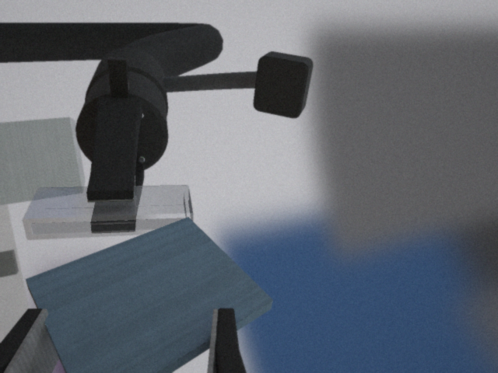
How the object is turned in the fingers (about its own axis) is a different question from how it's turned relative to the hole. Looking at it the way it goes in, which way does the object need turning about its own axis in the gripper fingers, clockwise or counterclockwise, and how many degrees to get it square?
9° counterclockwise

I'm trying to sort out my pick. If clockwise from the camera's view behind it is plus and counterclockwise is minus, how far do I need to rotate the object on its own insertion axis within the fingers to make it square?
-9°

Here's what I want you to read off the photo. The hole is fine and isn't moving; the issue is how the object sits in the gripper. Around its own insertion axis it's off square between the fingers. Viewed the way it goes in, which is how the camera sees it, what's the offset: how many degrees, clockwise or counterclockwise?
9 degrees clockwise

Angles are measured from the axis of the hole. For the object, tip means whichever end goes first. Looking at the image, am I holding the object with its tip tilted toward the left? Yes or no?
Yes

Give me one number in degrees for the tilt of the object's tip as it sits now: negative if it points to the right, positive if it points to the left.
+28°

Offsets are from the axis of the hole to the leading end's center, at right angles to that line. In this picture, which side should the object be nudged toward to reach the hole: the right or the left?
It should be nudged toward the left.

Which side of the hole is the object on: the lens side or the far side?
the lens side

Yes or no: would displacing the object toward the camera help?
No
